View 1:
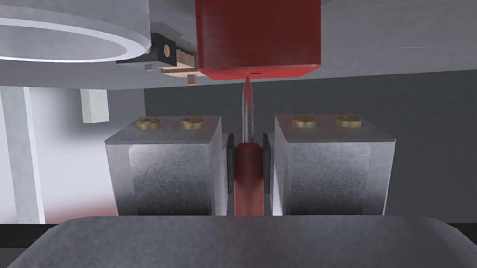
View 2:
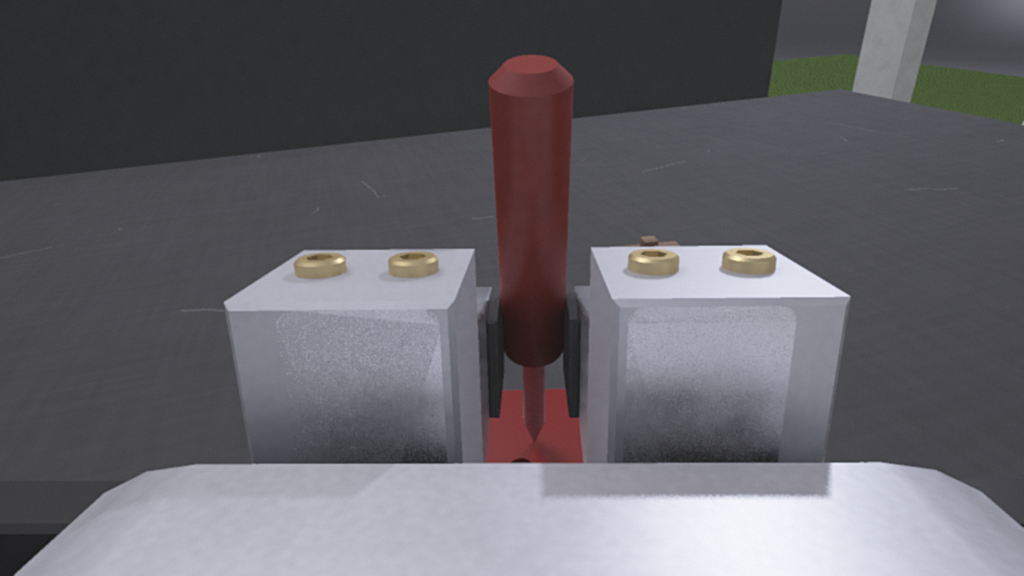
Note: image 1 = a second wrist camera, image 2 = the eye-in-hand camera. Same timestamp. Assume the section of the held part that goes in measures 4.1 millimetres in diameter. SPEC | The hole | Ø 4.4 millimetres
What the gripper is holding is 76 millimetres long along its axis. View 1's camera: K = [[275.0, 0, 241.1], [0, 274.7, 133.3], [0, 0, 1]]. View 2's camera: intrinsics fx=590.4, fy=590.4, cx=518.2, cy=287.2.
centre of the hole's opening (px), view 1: x=255, y=73
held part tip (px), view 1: x=247, y=76
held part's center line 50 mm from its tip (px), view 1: x=249, y=211
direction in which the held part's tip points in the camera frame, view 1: [-0.01, -1.00, 0.09]
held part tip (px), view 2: x=534, y=440
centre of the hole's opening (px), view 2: x=520, y=466
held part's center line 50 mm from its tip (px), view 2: x=532, y=237
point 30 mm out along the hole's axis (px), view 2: x=514, y=334
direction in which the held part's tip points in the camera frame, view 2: [0.02, 0.77, 0.64]
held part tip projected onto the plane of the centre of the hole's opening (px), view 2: x=534, y=441
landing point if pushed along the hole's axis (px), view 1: x=247, y=75

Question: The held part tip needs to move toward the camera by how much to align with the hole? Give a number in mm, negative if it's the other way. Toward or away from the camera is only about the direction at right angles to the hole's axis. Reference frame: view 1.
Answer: +6.9

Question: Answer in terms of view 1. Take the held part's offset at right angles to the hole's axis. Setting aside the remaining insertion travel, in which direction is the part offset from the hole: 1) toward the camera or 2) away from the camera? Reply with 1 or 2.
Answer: 2

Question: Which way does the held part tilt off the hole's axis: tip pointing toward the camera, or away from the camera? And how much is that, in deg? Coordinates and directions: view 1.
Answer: away, 12°
